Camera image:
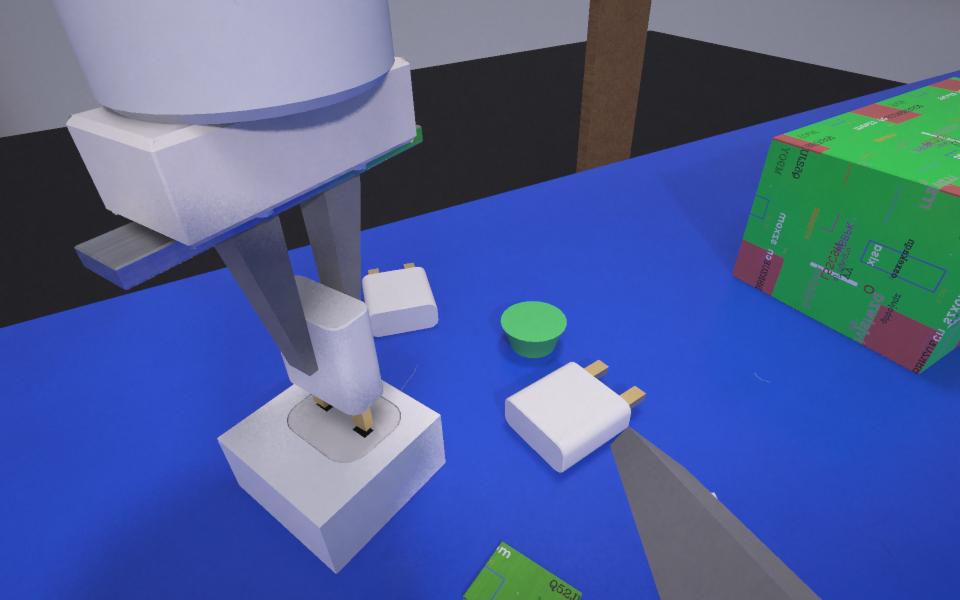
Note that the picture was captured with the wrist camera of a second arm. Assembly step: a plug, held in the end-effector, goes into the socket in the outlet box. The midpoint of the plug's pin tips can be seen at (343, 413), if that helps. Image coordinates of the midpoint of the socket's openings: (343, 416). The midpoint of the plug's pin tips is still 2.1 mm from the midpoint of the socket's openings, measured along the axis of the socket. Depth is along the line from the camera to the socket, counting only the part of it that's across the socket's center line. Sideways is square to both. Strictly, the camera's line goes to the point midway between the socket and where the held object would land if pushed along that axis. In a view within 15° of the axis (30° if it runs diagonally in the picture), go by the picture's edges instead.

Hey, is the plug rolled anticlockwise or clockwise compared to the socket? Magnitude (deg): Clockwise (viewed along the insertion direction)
Anticlockwise, 4°
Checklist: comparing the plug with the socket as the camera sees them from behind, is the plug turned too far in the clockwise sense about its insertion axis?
No
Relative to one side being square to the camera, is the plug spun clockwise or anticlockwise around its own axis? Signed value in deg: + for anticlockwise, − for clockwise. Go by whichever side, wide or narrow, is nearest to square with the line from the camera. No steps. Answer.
+34
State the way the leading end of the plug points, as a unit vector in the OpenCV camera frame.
[0.04, 0.80, 0.59]
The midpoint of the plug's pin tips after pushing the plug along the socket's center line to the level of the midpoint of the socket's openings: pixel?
(344, 417)
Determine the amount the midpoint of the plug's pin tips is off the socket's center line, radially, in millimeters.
0.2 mm
